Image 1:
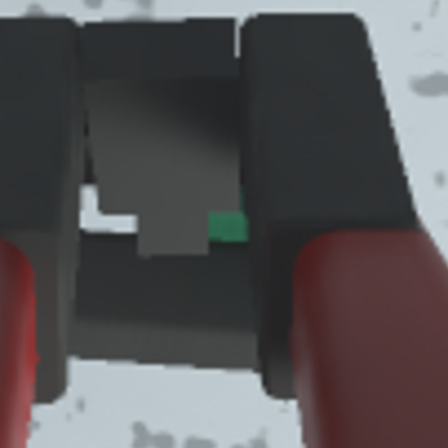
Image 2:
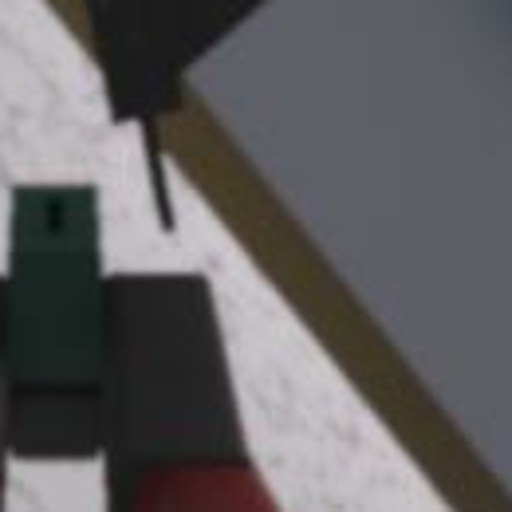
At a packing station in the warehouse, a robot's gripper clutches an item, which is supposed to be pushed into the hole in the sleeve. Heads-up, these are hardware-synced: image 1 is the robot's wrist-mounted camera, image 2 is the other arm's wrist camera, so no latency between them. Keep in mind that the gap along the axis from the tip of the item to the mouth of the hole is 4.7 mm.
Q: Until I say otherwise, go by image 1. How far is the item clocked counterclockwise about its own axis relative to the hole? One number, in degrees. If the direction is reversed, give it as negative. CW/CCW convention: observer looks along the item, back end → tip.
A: 4

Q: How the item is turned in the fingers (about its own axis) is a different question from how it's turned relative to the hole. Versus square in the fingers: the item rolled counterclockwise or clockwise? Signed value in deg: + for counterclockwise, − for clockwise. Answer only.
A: 0

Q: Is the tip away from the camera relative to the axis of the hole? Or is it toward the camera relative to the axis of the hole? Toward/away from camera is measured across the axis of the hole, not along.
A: toward

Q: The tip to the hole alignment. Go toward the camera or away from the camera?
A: away

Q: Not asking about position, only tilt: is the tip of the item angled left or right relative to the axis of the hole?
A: right

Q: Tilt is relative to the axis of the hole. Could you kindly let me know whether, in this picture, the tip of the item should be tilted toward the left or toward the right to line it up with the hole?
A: The tip should be tilted toward the left.

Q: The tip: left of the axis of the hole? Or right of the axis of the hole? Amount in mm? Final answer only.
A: left, 8 mm

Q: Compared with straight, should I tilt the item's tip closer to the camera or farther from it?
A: Farther from the camera.

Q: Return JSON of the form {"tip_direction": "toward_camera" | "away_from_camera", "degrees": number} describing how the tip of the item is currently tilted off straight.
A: {"tip_direction": "toward_camera", "degrees": 11}
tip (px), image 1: [173, 249]
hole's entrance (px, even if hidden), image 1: [259, 176]
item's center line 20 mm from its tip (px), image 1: [166, 144]
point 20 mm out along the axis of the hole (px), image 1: [269, 109]
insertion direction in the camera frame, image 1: [-0.01, 0.47, 0.88]
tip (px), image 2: [164, 213]
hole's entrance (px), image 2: [55, 216]
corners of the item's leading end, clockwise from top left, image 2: [152, 195], [167, 192], [177, 231], [162, 234]
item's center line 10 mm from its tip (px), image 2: [144, 111]
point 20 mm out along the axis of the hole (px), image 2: [55, 13]
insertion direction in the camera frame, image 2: [0.00, 0.90, 0.43]
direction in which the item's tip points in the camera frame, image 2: [0.20, 0.86, 0.46]
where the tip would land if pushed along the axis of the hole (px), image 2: [163, 260]
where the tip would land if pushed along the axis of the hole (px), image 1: [173, 262]
